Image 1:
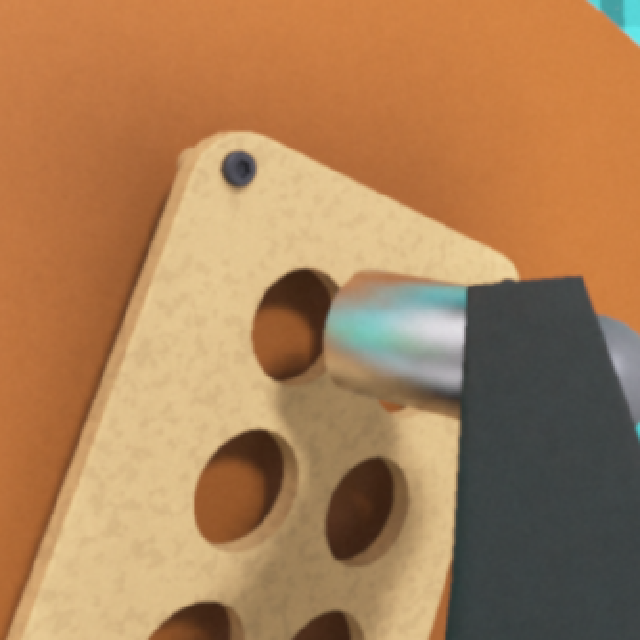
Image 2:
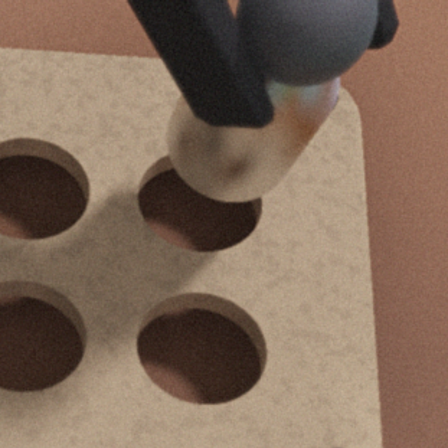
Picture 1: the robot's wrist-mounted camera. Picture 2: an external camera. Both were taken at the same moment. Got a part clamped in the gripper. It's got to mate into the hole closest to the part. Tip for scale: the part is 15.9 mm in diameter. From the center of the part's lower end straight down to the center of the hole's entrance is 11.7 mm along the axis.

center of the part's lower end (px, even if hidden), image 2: (229, 142)
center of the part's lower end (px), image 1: (359, 329)
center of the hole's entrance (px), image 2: (200, 200)

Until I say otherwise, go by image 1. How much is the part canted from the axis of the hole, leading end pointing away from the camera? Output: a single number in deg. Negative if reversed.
-15

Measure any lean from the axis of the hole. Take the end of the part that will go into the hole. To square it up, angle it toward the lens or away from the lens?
Away from the lens
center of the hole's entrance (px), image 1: (302, 326)
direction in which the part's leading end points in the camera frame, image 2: [-0.05, 0.18, 0.98]
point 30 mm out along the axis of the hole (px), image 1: (458, 366)
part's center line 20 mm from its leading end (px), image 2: (274, 68)
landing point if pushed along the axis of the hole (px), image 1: (304, 316)
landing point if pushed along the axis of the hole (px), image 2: (211, 199)
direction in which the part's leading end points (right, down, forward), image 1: [-0.86, -0.11, 0.49]
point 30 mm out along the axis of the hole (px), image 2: (250, 38)

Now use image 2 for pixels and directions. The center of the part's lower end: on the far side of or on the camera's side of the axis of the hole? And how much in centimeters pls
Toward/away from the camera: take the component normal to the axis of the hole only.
0.05 cm to the far side

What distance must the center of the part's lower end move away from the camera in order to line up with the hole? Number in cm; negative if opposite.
-0.05
